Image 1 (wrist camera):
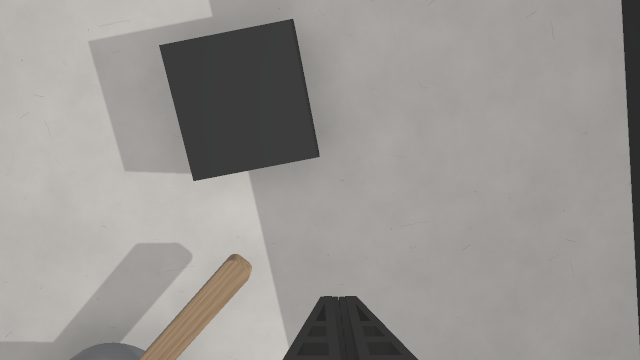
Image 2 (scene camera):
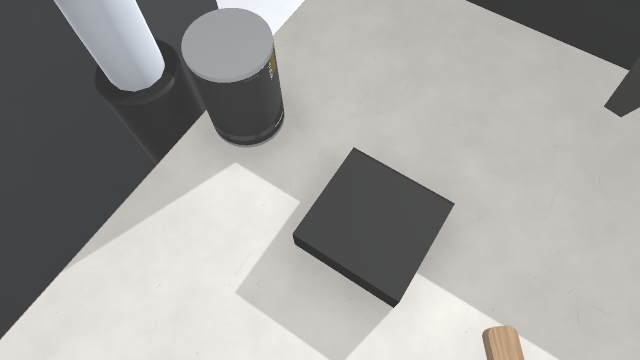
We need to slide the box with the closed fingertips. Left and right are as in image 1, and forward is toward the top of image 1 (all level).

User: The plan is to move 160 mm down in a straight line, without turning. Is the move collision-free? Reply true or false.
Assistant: true
